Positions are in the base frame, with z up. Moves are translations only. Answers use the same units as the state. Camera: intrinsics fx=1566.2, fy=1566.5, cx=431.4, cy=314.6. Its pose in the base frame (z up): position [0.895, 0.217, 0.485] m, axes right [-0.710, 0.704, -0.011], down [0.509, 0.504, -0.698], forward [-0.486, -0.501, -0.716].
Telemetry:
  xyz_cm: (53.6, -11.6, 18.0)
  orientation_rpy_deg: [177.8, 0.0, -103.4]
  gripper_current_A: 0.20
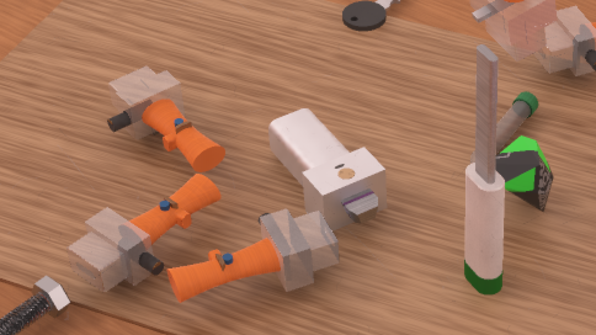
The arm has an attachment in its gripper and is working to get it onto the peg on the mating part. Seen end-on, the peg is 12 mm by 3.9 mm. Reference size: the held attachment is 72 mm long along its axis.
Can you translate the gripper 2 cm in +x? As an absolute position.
(55.6, -11.6, 18.0)
